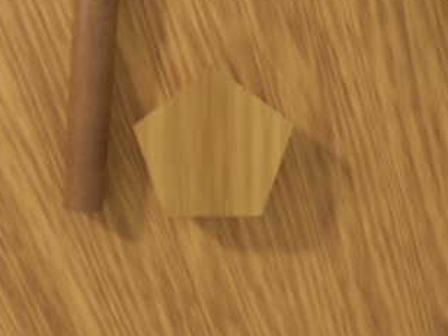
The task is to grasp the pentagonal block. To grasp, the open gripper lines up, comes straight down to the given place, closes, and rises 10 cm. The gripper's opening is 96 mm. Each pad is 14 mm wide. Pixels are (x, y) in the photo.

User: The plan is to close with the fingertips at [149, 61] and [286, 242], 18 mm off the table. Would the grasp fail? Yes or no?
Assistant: No
